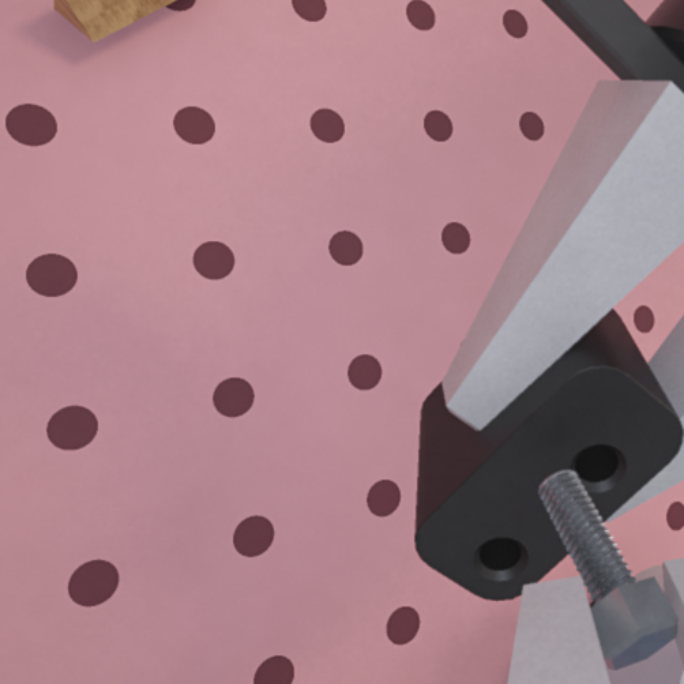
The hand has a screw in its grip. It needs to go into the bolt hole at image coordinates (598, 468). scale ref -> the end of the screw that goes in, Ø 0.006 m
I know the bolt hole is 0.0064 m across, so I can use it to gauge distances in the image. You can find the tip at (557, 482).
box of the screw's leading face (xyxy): [537, 469, 576, 495]
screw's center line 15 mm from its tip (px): (611, 584)
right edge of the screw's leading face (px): (576, 472)
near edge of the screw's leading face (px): (555, 472)
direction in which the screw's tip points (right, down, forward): [-0.38, -0.64, 0.67]
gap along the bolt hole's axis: 0.6 cm
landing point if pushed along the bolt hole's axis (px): (550, 456)
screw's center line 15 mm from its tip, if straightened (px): (576, 563)
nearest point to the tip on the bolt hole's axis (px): (607, 495)
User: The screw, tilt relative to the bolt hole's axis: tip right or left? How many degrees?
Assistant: 12.1 degrees left
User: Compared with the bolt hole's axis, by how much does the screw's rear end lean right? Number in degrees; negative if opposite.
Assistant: +12.1
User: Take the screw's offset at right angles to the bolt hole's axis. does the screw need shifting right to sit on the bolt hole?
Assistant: yes
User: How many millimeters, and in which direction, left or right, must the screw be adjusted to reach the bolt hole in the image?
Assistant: 6 mm, right
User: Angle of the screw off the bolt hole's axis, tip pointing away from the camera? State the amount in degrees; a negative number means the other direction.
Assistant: -25.3
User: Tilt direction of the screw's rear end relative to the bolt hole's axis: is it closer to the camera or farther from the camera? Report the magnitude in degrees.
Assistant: 25.3 degrees farther
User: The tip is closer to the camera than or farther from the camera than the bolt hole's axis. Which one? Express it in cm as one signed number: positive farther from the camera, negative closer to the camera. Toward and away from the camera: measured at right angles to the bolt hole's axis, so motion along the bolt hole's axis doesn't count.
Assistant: -0.4
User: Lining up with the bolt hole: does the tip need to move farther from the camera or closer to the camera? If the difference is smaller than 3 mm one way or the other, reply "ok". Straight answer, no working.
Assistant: farther
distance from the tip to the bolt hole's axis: 0.7 cm
